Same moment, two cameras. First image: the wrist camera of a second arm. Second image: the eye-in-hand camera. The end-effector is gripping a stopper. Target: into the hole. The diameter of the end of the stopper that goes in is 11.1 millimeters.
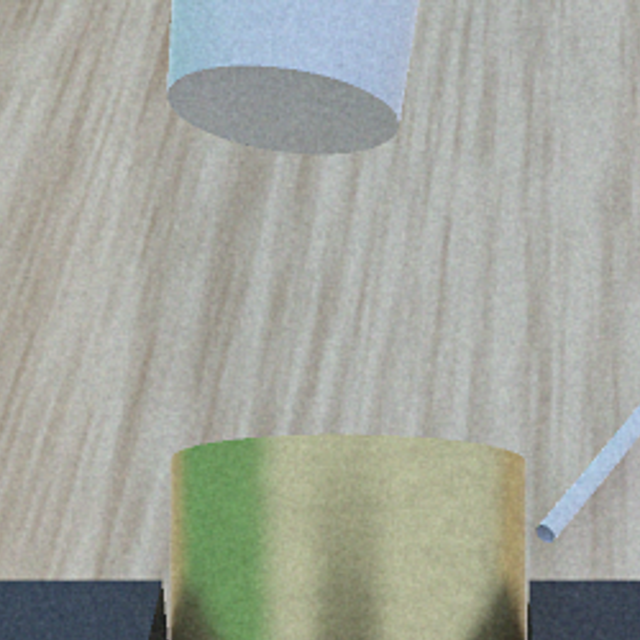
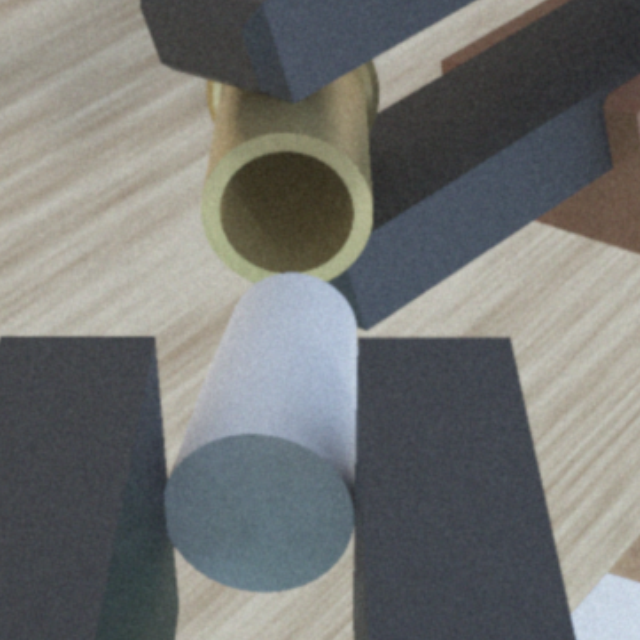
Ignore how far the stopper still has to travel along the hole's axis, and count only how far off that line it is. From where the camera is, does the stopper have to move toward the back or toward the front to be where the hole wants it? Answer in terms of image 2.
front

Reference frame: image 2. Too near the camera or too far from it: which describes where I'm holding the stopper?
Too far from it.

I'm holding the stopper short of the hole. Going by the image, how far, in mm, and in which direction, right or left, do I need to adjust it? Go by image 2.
1.0 mm, left

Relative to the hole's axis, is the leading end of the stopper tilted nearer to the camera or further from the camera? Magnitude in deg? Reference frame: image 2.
further, 4.4°

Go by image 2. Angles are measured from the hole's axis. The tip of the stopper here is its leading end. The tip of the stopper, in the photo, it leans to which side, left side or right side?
right

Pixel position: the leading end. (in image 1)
(283, 112)

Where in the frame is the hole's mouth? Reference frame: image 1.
(349, 462)

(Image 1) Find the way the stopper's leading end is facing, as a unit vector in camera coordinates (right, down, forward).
[-0.10, 0.99, -0.07]

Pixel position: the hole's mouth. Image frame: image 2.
(286, 214)

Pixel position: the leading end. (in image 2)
(294, 330)

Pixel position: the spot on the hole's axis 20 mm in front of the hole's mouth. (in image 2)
(280, 338)

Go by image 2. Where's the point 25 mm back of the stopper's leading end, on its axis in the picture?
(258, 515)

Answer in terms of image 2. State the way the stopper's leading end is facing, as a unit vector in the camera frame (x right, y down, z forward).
[0.05, -0.52, 0.85]

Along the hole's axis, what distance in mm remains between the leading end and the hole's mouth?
14.6 mm

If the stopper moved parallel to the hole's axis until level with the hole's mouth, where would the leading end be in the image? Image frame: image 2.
(297, 241)

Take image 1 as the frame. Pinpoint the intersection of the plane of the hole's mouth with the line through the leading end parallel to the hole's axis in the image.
(282, 462)

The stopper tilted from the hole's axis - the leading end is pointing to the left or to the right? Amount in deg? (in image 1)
left, 5.7°

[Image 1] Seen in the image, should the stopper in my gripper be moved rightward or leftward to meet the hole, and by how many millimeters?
Rightward, 2.7 mm

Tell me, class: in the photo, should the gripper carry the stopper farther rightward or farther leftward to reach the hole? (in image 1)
It should carry it farther rightward.
